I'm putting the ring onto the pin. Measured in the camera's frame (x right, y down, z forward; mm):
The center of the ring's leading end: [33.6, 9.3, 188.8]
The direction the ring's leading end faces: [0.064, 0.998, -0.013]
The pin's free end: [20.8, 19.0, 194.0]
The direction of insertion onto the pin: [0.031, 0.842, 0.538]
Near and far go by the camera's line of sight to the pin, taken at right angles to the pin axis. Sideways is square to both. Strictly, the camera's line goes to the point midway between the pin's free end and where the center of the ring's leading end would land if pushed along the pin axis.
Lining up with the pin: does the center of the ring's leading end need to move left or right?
left

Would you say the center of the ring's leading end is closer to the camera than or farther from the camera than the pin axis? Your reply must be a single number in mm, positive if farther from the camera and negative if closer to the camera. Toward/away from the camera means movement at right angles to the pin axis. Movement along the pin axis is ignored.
2.8

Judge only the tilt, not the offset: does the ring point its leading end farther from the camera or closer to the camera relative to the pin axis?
closer

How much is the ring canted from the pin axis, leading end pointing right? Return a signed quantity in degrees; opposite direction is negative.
6.9
